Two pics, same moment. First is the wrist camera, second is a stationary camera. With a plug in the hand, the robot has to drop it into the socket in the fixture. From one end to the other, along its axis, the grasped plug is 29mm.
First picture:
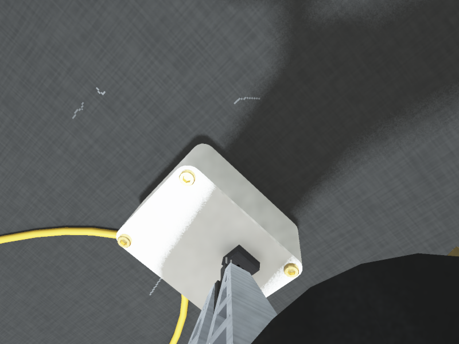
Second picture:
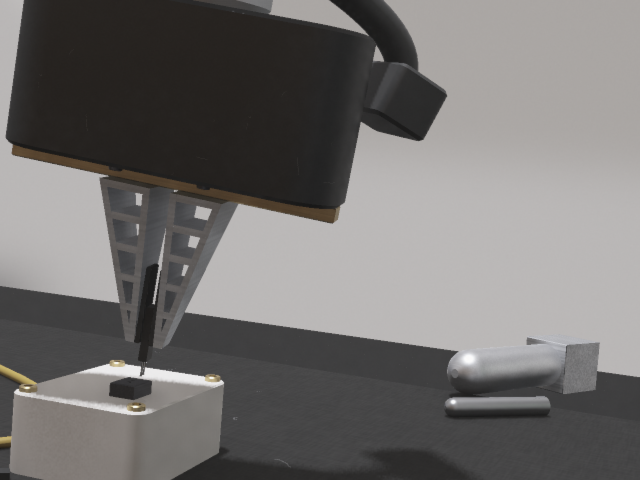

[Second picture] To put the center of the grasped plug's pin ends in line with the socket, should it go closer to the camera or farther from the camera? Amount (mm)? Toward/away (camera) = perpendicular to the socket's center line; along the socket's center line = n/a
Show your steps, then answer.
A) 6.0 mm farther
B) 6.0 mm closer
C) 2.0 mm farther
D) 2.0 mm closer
The second picture: tip at [141, 375], socket at [131, 381]
The first picture: tip at [229, 259], socket at [240, 267]
Let g be the gap along the axis, d the offset away from the second picture's camera, and s the offset to the right in the second picture
s ≈ 4.0 mm
In the second picture it looks 2.5 mm out along the axis: 0.98 g + 0.22 d = 2.5
In the first picture it looks -5.5 mm across the axis (right is positive): -0.99 d + 0.12 s = -5.5
Solving: g = 1.2 mm, d = 6.0 mm
So: B
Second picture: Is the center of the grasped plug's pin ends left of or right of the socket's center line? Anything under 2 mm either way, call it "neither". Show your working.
Tip at [141, 375], socket at [131, 381]
Gap along the axis ≈ 1.2 mm
Pushed straight in, it lands at [141, 378]
Its miss has a component of 10.2 px right
Scale that way ≈ 2.57 px/mm
Offset = 10.2 / 2.57 = 4.0 mm
So: Right
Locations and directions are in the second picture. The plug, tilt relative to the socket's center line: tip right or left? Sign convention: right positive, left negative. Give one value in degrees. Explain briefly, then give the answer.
Tip at [141, 375]
20 mm back along its center line: [149, 327]
If it were straight, that would be at [145, 325]
The difference has a component of 4.5 px right
At about 2.55 px/mm, that's 4.5 / 2.55 = 1.8 mm
Its rear end leans asin(1.8 / 20) = 5° that way, so its tip points left
So: -5
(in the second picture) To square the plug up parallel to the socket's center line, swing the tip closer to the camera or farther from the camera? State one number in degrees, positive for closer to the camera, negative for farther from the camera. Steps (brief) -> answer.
If it were straight, the plug would be seen about 78° from end-on
It's seen about 71° from end-on
Its rear end leans 78 - 71 = 7° closer to the camera, so its tip points farther from the camera
So: +7
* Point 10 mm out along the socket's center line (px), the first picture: [237, 284]
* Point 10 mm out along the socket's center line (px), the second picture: [133, 356]
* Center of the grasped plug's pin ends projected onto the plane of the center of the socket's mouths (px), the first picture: [229, 257]
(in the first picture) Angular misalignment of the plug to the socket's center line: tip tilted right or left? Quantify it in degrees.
8 degrees left
